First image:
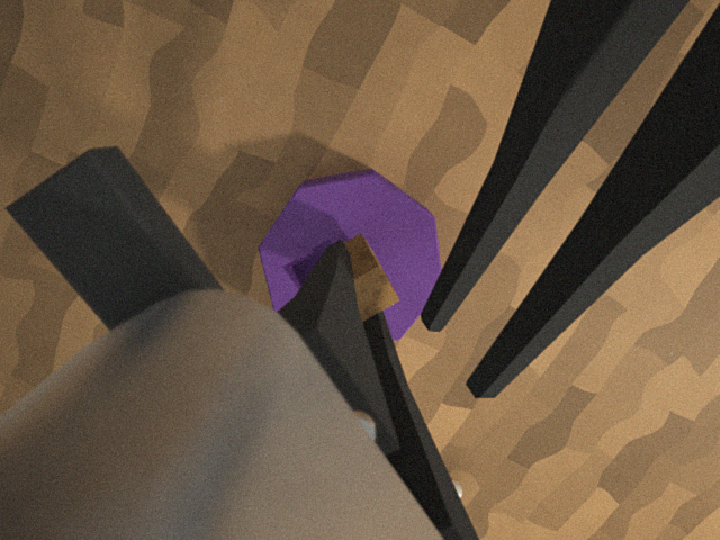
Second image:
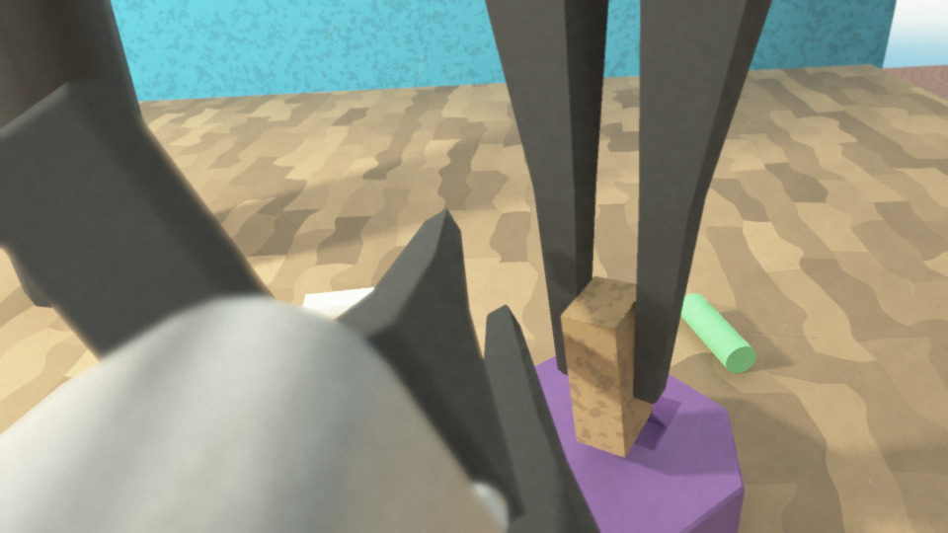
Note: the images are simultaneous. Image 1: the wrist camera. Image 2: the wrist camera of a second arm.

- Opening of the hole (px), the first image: x=317, y=270
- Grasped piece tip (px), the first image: x=350, y=258
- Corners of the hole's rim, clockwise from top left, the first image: x=282, y=267, x=328, y=238, x=352, y=274, x=307, y=301
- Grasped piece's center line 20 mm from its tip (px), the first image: x=355, y=274
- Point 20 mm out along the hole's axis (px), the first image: x=313, y=287
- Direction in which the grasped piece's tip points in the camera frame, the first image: [-0.11, -0.32, 0.94]
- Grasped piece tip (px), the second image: x=614, y=426
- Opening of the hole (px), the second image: x=637, y=415
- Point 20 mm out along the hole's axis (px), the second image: x=641, y=361
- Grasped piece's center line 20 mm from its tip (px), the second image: x=610, y=371
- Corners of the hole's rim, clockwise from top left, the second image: x=623, y=384, x=681, y=402, x=654, y=451, x=592, y=428
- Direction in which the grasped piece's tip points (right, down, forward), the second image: [0.17, 0.85, 0.50]
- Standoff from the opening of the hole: 8.1 mm
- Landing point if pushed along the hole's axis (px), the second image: x=614, y=448
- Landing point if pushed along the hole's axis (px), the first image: x=350, y=253
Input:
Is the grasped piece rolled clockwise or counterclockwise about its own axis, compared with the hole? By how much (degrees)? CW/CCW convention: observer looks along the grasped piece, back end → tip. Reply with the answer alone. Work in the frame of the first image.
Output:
1° clockwise
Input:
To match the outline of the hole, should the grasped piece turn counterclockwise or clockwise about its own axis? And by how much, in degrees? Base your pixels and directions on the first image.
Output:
1° counterclockwise
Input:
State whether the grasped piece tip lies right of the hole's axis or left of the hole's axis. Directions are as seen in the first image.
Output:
Right
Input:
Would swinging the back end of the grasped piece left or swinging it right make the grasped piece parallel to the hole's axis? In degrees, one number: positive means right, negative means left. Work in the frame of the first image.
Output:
-6
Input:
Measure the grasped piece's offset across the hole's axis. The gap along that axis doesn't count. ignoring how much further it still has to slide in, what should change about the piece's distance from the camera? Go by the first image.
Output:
make it farther
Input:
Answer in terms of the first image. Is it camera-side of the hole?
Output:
Yes.
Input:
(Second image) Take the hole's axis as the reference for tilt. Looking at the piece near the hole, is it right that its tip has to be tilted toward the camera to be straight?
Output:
Yes
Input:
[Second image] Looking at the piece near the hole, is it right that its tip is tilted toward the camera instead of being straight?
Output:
No
